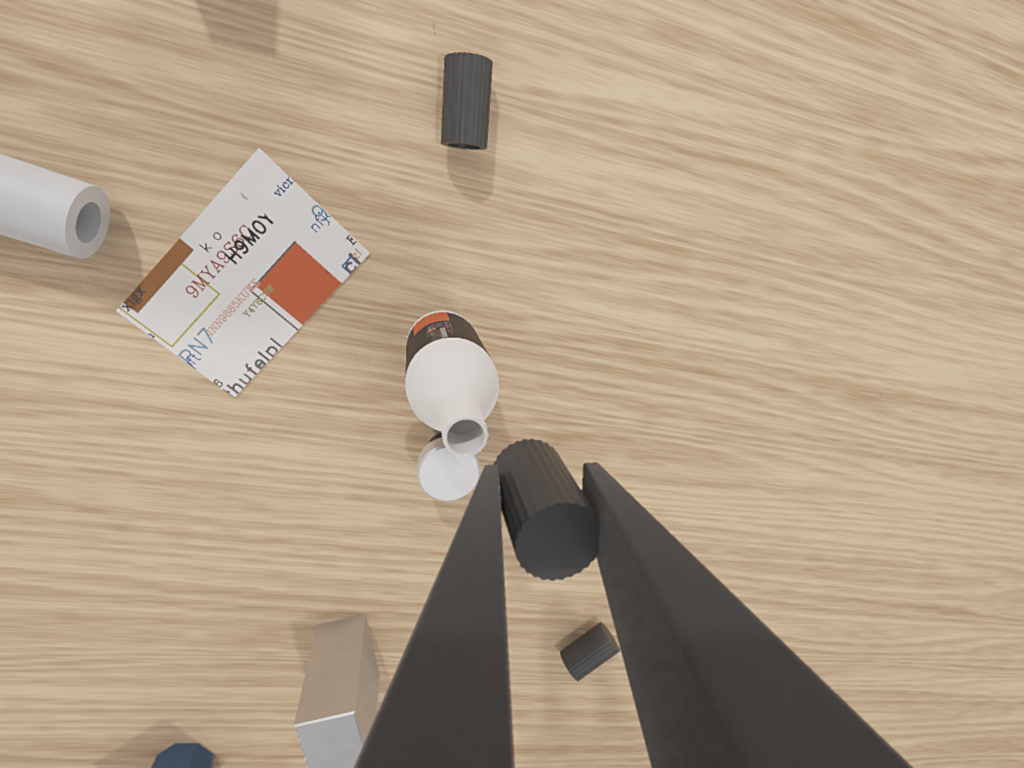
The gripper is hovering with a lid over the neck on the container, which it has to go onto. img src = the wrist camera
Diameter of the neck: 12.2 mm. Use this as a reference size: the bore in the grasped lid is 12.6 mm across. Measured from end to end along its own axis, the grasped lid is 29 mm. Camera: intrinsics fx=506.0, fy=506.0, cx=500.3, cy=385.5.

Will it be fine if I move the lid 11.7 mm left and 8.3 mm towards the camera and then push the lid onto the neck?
Yes. It's already straight, so go ahead.
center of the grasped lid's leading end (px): [526, 471]
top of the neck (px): [465, 436]
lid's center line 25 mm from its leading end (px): [554, 530]
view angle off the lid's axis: 31°
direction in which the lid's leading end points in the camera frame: [-0.17, -0.32, 0.93]
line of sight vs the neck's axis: 25°
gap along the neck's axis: 13.6 mm
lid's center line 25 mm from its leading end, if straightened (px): [553, 530]
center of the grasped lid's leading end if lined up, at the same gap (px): [471, 459]
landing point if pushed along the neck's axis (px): [516, 448]
